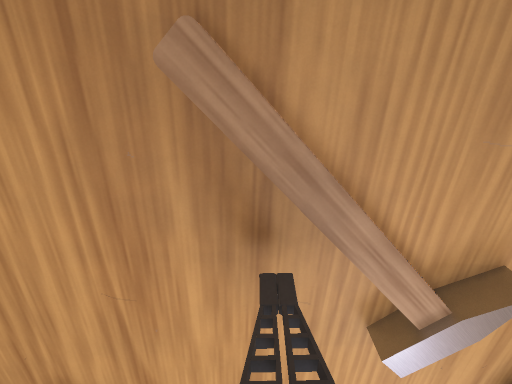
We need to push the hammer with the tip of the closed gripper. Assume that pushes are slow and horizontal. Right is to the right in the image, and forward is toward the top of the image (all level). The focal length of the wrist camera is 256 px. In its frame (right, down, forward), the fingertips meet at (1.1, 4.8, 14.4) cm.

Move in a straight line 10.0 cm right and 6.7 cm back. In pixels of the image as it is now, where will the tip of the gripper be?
(422, 354)

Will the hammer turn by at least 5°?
Yes

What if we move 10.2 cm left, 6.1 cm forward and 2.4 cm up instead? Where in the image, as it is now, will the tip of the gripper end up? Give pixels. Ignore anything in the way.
(14, 197)
